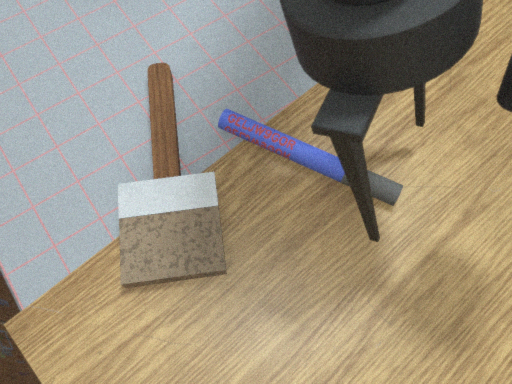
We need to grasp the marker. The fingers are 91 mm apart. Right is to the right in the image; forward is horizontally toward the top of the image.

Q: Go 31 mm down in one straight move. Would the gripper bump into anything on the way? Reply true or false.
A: true
